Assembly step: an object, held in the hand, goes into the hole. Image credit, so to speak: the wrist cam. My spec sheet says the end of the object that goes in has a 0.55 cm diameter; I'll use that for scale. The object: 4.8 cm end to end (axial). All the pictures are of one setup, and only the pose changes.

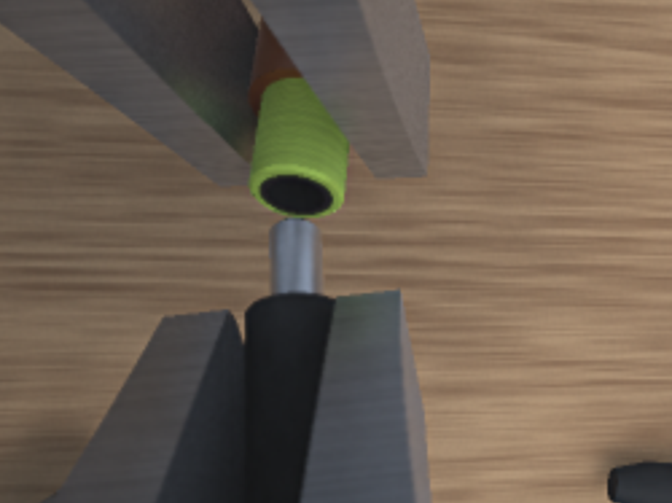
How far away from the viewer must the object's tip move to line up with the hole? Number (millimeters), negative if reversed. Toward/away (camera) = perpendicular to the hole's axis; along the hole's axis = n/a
-1.3
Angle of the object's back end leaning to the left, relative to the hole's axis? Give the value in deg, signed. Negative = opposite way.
-7
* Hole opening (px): (296, 195)
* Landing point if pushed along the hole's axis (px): (298, 202)

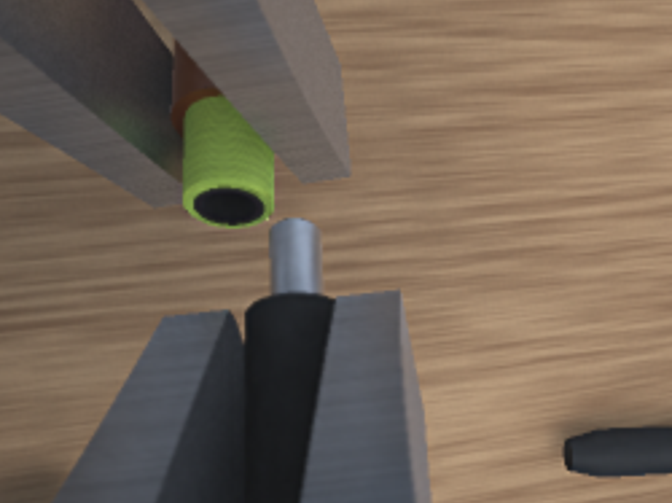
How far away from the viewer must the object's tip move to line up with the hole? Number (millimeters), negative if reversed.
6.6
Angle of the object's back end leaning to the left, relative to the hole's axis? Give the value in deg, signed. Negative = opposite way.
0
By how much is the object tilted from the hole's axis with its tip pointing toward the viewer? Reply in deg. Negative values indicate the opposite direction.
0
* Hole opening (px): (229, 206)
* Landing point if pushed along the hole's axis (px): (293, 177)

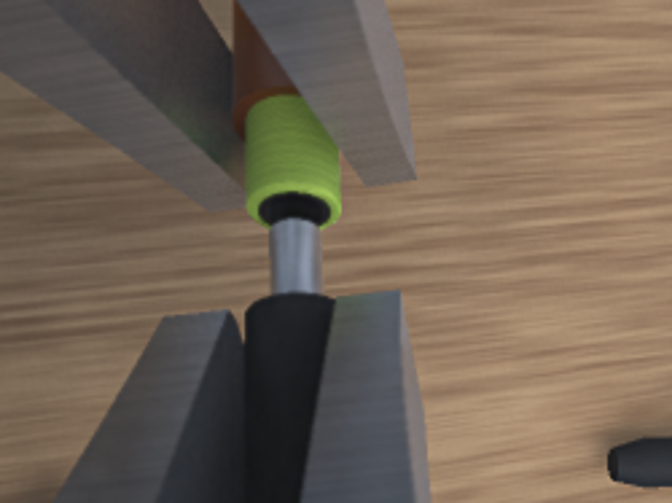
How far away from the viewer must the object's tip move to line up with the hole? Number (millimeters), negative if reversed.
0.0
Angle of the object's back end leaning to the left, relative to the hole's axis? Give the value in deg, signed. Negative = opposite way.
0
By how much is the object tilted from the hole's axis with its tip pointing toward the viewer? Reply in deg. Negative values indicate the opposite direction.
0
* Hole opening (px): (294, 211)
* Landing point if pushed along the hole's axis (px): (294, 211)

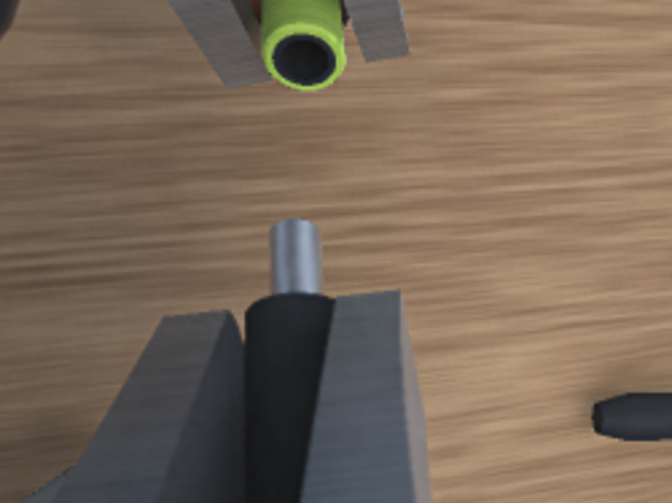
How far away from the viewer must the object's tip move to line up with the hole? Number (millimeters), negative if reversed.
-1.0
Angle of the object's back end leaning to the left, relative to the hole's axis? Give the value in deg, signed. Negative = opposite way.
1
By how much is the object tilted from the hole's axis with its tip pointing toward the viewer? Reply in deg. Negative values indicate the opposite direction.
11
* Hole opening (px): (304, 60)
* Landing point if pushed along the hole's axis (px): (288, 66)

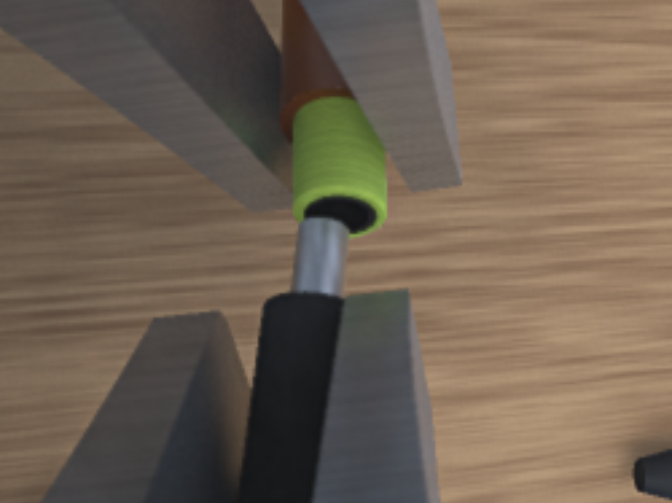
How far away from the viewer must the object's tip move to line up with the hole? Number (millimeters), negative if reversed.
-1.4
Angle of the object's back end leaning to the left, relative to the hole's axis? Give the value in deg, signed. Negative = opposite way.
5
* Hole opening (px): (340, 215)
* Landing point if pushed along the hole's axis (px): (324, 222)

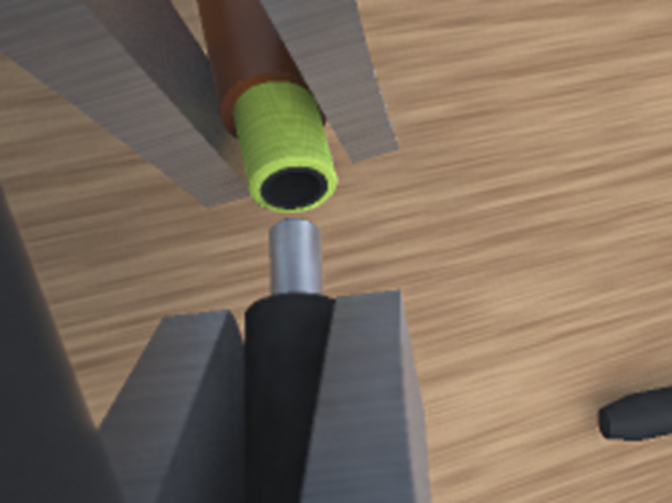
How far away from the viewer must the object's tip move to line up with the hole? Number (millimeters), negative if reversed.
3.9
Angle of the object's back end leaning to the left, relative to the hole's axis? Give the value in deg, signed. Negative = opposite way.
10
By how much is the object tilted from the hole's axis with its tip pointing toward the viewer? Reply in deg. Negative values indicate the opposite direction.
3
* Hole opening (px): (294, 188)
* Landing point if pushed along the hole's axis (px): (281, 168)

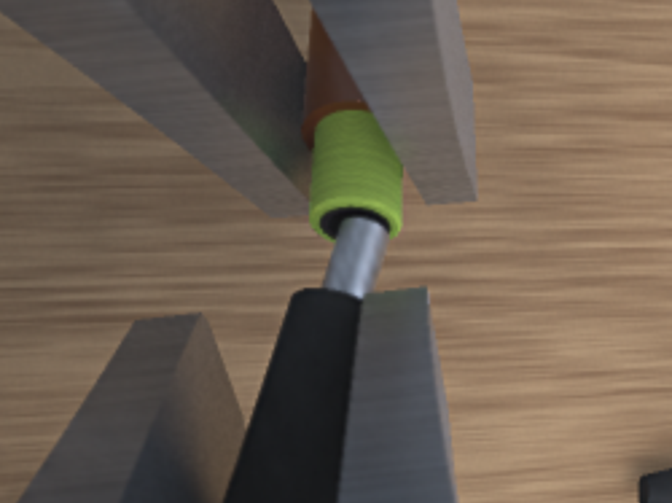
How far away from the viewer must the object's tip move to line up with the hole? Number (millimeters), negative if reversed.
1.1
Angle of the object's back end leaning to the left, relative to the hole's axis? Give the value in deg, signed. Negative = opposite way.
12
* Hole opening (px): (355, 225)
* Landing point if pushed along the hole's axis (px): (367, 221)
